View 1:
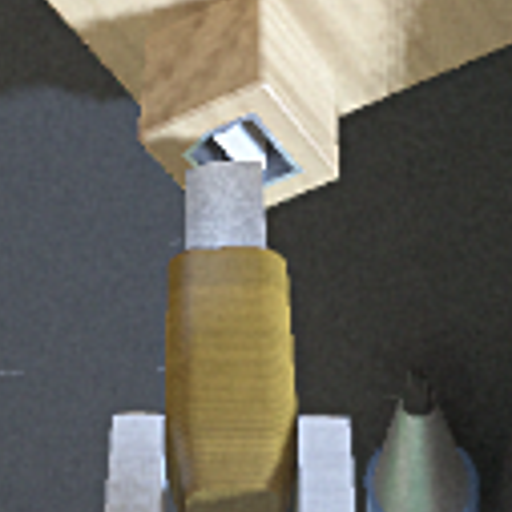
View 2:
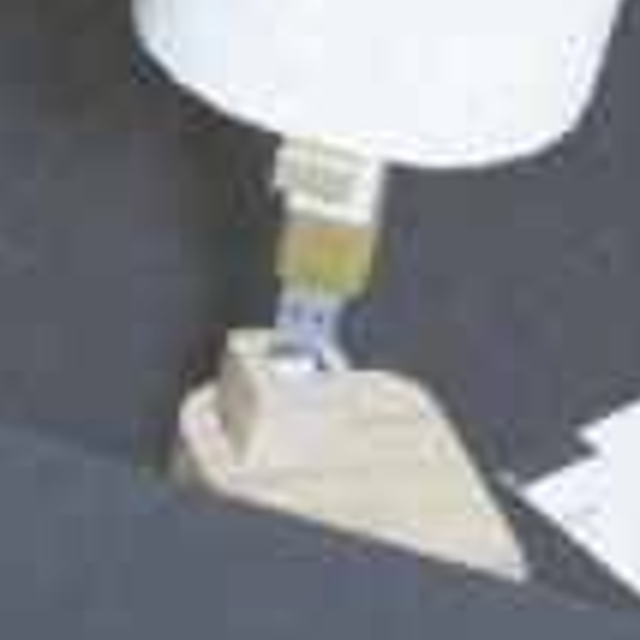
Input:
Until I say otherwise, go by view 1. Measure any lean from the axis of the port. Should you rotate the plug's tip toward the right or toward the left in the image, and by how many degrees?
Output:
Toward the right, 2°

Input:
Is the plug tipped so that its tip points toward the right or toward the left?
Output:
Its tip points toward the left.

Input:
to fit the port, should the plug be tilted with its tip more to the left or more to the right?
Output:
right

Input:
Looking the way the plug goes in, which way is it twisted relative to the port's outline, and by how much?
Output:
Clockwise, 32°

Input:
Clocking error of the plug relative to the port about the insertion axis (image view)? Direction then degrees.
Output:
CW 32 deg

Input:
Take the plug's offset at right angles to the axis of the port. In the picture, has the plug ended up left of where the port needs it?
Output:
Yes

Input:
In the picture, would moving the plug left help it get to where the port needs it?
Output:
No
